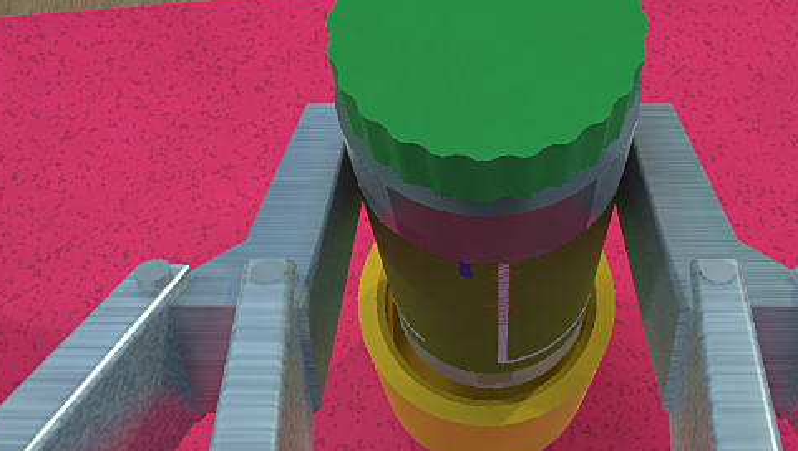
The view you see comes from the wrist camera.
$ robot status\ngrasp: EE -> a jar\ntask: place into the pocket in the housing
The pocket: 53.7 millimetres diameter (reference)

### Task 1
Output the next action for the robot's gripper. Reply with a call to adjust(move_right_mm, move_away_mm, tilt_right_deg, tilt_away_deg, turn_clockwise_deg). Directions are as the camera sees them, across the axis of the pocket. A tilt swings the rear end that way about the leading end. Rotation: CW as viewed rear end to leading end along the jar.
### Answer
adjust(-1.3, 1.2, 1, -1, 0)
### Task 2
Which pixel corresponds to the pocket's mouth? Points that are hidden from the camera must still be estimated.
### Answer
(486, 294)
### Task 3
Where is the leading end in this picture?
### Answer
(491, 297)
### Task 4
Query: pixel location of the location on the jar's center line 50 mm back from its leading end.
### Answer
(490, 213)
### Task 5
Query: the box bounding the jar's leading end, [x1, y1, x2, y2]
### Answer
[406, 220, 576, 381]
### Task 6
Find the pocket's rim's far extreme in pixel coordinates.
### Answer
(489, 202)
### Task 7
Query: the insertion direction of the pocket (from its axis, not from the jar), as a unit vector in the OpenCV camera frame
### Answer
[0.00, 0.47, 0.88]
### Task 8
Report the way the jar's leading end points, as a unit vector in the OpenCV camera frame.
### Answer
[0.02, 0.48, 0.88]
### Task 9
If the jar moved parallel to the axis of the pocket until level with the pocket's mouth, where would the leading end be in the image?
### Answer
(491, 299)
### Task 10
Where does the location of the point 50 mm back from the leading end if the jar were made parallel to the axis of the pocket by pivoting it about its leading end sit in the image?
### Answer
(494, 216)
